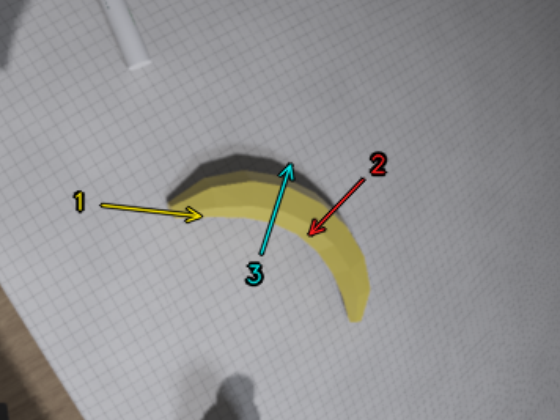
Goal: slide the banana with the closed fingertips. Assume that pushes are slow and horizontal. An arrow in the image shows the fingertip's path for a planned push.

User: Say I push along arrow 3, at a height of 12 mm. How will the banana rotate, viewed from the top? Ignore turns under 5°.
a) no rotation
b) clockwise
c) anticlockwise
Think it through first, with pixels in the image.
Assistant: The push goes from (261, 253) to (290, 165).
In the image, it goes mostly up.
The center of mass is at (299, 227).
The push's line passes left of the center of mass.
Pushing up, left of the center of mass, turns it clockwise.
Answer: b
